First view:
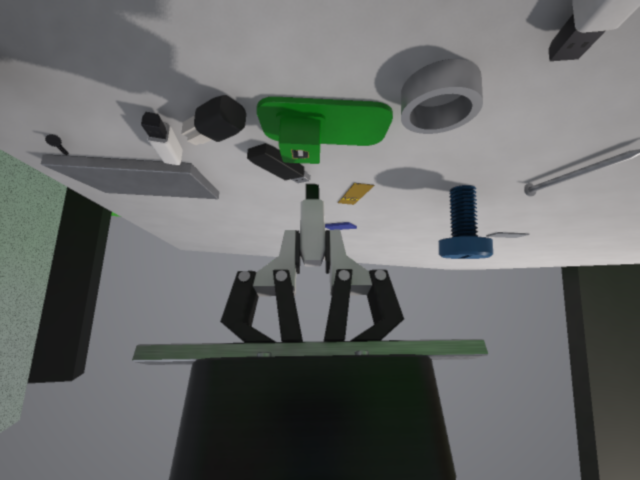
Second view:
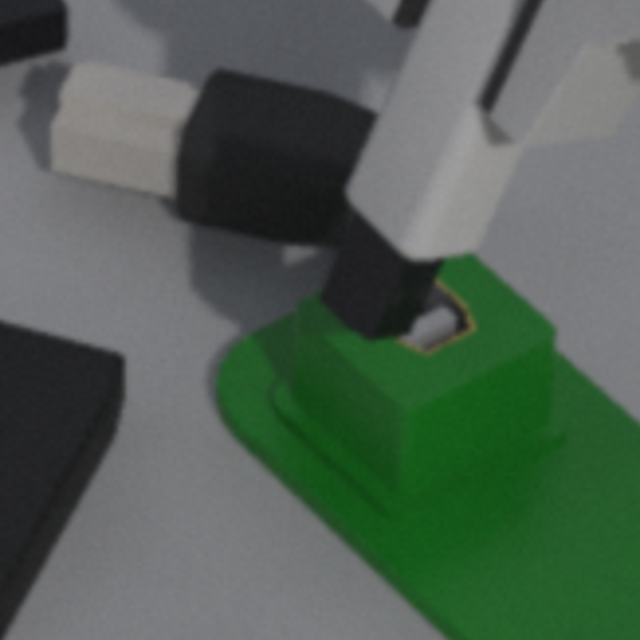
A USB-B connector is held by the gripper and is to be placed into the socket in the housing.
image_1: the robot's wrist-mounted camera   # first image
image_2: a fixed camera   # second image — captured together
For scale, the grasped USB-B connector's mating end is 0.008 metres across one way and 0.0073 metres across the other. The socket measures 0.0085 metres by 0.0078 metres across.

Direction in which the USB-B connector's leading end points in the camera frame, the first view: [-0.02, -0.86, 0.51]
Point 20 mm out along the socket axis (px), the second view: (434, 176)
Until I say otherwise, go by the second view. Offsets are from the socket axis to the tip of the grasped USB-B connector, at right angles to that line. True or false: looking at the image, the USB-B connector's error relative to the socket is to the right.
False
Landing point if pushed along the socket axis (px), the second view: (363, 406)
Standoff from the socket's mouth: 12.6 mm
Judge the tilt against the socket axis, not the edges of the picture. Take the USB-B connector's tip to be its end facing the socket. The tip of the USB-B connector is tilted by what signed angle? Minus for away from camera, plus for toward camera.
+11.6°
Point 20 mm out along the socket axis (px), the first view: (297, 192)
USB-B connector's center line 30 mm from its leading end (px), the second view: (476, 75)
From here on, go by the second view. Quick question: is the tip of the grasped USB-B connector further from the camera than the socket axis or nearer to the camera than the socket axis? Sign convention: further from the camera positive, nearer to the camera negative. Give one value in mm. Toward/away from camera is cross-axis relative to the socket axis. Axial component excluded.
-13.5
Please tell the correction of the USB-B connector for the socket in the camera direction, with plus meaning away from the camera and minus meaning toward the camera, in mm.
+13.5 mm
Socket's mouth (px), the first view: (300, 154)
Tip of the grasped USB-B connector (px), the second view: (367, 318)
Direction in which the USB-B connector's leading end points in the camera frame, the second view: [-0.38, 0.75, 0.54]
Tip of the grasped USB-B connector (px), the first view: (312, 188)
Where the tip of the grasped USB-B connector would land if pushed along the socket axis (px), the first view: (313, 166)
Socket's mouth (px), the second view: (426, 318)
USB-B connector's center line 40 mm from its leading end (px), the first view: (312, 252)
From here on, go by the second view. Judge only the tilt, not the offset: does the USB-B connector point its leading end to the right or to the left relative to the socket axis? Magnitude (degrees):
Left, 18.5°
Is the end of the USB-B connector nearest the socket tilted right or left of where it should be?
left
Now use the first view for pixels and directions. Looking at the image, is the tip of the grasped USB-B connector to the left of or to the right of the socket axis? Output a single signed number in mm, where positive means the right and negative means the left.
7.3
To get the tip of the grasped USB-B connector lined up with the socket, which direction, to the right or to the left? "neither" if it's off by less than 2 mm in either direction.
Left
